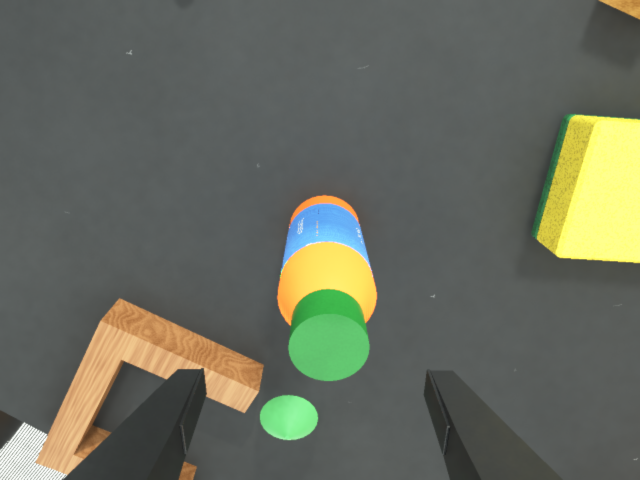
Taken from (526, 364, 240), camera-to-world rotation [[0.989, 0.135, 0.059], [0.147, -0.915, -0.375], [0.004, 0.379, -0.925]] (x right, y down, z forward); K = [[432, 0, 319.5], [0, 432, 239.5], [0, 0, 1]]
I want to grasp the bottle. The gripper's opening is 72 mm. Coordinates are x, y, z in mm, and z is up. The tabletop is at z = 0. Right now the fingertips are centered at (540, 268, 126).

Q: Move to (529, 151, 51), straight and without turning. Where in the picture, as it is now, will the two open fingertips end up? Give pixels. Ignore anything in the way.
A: (209, 450) and (331, 450)

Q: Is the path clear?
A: Yes.

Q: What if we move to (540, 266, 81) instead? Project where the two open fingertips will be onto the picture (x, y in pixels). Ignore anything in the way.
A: (230, 313) and (399, 314)

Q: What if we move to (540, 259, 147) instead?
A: (186, 455) and (433, 456)
